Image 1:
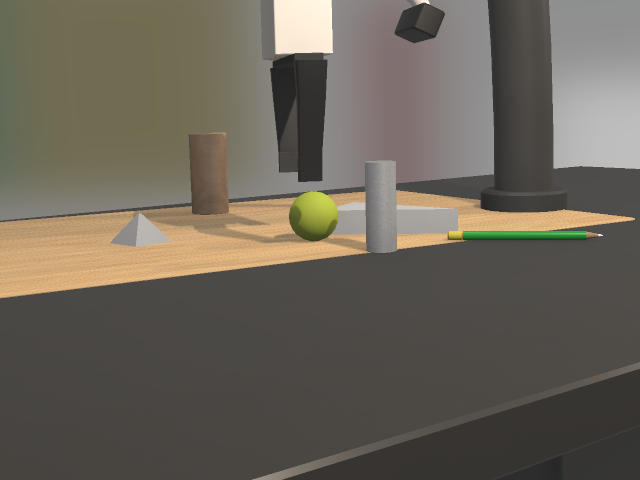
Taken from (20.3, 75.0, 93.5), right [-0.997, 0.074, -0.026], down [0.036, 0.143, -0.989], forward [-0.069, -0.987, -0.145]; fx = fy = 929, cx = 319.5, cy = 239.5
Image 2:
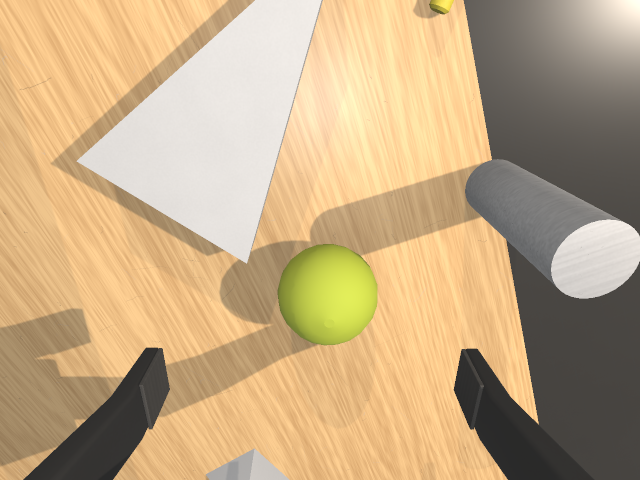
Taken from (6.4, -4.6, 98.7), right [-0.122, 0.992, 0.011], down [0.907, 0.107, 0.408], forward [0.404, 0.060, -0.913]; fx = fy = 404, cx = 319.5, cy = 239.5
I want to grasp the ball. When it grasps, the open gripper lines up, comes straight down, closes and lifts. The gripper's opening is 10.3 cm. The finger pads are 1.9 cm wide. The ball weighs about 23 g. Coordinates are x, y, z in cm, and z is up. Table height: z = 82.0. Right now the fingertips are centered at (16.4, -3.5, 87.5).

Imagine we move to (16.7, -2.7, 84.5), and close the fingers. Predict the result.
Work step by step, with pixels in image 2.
Open fingertips: (209, 326) and (451, 327)
Their height above the table: 2.5 cm
Way in: clear.
The fingers overlap it by 1.6 cm from their tips.
Width at the pads: 3.8 cm
Once gripped, the pads press on it about 20° from head-on.
Weight: about 23 g
Center of mass: (327, 293), 1.2 cm horizontally from the middle of where it's gripped
The pads can hold that.
Answer: It's held firmly, and lifts cleanly.
